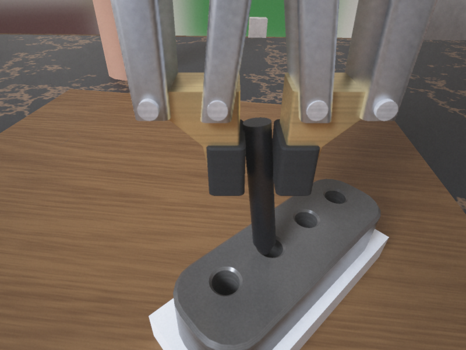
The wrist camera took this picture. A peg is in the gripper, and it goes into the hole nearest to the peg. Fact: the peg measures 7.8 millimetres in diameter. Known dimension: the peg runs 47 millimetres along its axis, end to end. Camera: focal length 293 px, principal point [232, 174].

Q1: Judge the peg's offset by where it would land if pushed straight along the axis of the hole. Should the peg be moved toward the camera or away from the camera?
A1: away from the camera
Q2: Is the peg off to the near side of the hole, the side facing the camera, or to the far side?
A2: near
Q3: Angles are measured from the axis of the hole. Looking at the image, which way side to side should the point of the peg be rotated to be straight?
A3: Left
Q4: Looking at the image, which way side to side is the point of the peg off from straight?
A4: Right
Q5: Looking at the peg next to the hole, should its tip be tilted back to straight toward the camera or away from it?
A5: Its tip should be tilted back away from the camera.
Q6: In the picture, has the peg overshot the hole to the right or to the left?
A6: It has overshot to the left.
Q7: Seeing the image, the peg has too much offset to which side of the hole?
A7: The left
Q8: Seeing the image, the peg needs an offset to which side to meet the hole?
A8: The right
